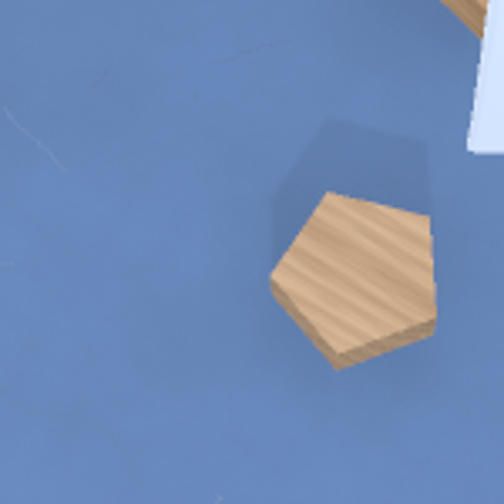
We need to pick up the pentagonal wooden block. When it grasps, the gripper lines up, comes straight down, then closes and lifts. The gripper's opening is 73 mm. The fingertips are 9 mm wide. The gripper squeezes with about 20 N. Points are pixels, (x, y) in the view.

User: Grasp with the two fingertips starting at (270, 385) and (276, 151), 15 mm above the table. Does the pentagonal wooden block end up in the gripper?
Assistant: No
